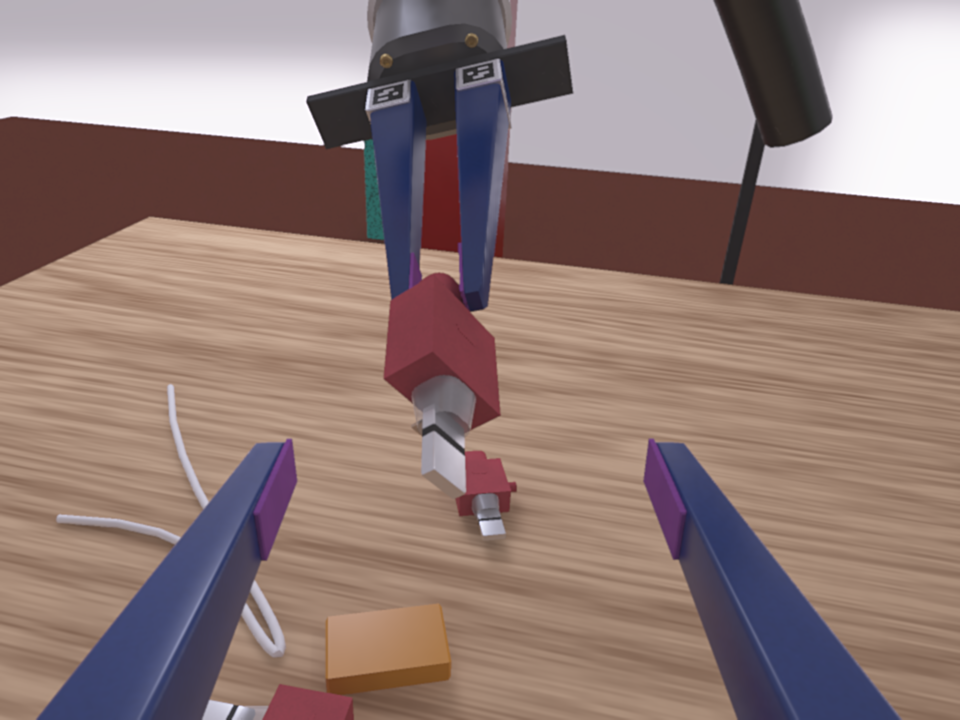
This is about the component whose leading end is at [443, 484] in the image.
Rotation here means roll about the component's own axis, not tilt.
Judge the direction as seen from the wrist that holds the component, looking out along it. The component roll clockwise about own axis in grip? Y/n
Yes
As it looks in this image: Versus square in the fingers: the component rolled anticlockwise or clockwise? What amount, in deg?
Anticlockwise, 22.7°
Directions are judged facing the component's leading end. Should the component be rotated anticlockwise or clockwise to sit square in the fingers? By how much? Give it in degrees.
Clockwise, 22.7°
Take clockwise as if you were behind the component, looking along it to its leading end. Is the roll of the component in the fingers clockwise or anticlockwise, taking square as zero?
Clockwise
